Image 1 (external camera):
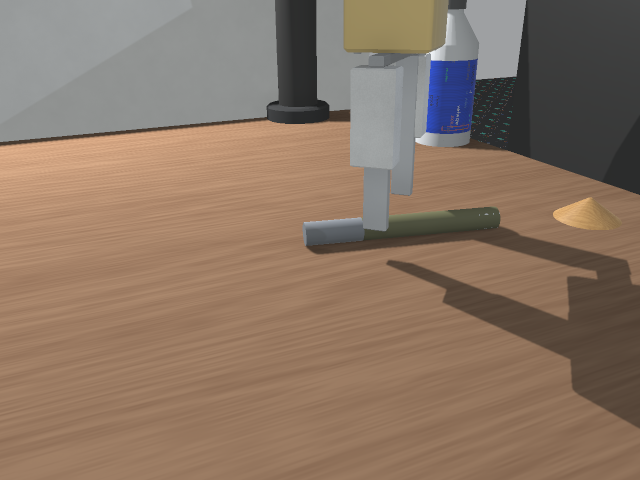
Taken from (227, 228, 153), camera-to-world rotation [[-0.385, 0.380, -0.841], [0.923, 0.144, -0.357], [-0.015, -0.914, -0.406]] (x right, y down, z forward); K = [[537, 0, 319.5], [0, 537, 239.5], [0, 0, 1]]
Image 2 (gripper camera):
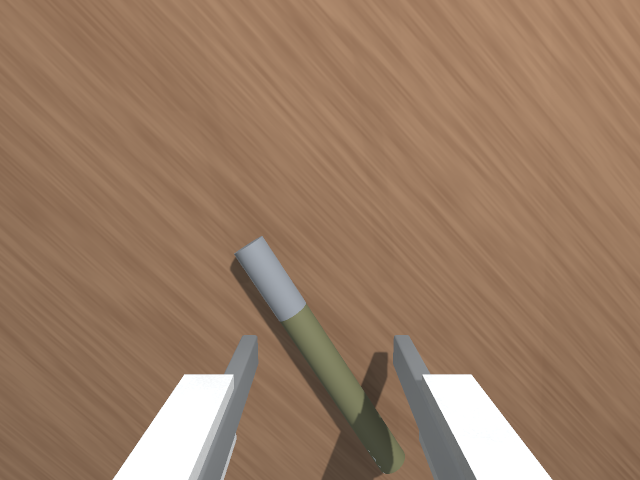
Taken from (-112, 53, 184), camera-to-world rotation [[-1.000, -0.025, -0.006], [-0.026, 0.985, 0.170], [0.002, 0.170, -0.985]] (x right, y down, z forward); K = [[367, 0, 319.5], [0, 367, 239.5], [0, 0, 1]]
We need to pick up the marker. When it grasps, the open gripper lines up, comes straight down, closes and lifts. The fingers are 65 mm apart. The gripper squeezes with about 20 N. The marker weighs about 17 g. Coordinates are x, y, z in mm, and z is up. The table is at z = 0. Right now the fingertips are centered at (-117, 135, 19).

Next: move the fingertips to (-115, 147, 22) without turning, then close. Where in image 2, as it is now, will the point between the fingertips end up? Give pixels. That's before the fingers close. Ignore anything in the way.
(319, 375)

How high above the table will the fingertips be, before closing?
22 mm

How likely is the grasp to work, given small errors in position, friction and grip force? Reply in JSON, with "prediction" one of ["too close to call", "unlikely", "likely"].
{"prediction": "unlikely"}

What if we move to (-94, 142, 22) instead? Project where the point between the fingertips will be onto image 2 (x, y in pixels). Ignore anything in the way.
(275, 364)
